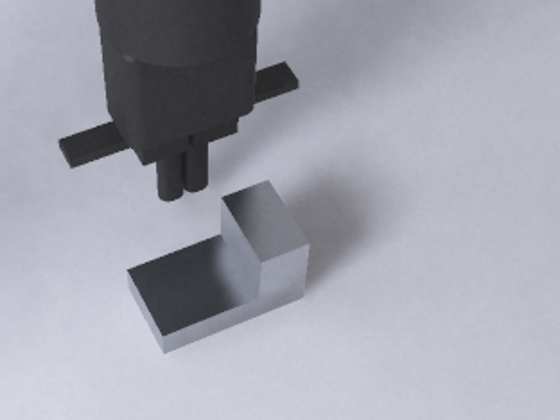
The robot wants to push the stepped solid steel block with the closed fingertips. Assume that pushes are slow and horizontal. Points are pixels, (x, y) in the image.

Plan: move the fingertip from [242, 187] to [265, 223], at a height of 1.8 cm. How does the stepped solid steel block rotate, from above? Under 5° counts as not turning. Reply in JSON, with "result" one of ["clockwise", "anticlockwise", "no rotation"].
{"result": "clockwise"}

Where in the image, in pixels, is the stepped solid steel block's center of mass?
[233, 266]

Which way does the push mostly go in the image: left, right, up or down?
down
